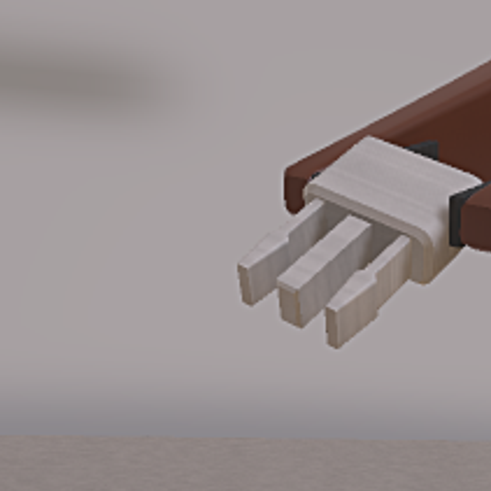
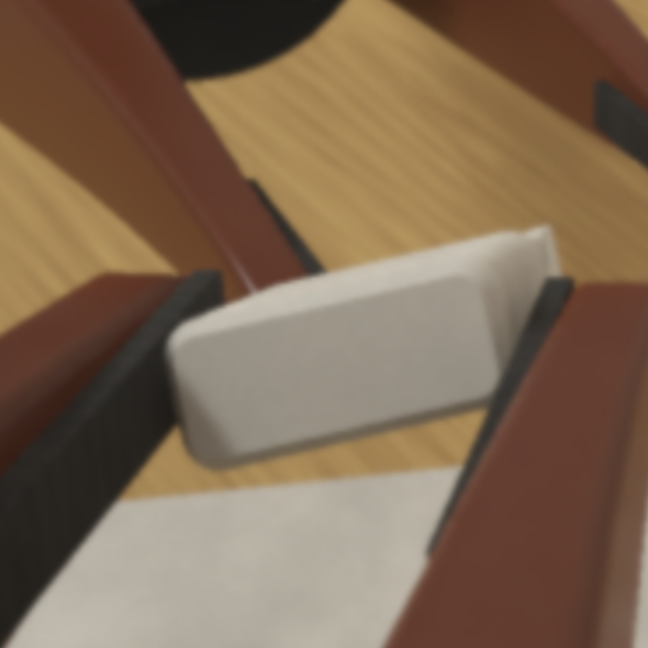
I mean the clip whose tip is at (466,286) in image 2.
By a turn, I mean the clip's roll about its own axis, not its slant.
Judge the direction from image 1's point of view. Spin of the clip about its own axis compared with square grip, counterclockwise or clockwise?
Clockwise
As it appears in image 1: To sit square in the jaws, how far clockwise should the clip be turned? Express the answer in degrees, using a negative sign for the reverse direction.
-14.2
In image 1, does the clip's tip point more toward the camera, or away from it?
Toward
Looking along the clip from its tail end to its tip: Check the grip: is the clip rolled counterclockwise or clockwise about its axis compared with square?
Counterclockwise
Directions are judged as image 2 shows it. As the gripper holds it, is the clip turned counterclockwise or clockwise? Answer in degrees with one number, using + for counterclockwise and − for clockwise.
+14.2
